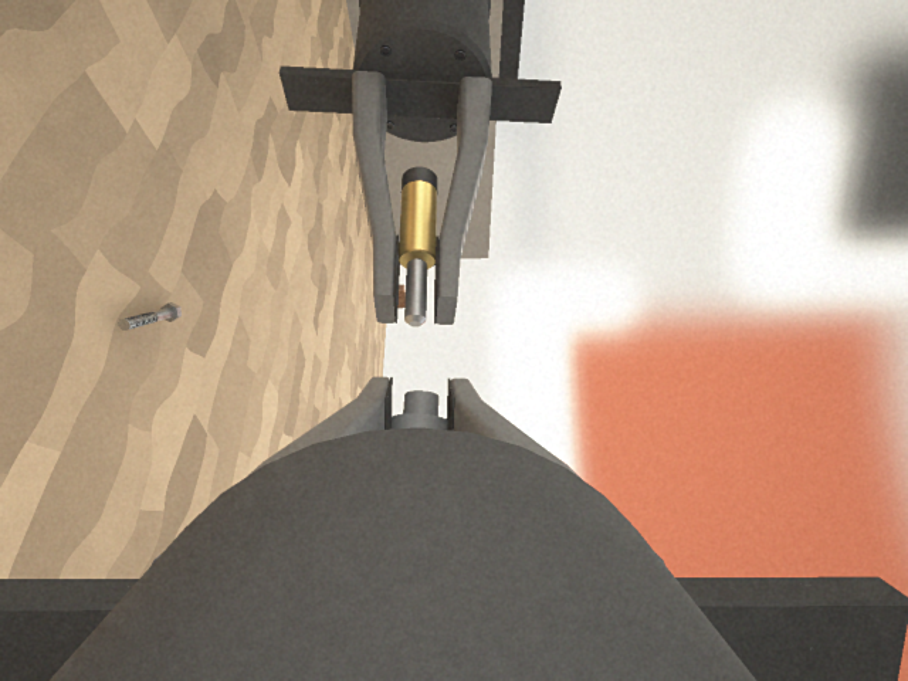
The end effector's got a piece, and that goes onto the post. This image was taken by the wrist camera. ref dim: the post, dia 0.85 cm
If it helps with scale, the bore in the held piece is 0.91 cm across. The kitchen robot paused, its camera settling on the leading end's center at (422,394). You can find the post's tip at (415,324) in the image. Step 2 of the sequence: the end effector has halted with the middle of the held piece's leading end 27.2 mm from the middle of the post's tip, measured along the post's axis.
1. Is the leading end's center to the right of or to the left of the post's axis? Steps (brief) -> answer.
Leading end at (422,394), post at (415,324)
Gap along the axis ≈ 27.2 mm
Pushed straight on, it lands at (423,327)
Its miss has a component of 8.5 px to the right
Scale that way ≈ 2.63 px/mm
Offset = 8.5 / 2.63 = 3.2 mm
Final answer: Right
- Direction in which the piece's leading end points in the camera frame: [0.05, -0.93, 0.37]
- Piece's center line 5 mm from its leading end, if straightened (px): (421,408)
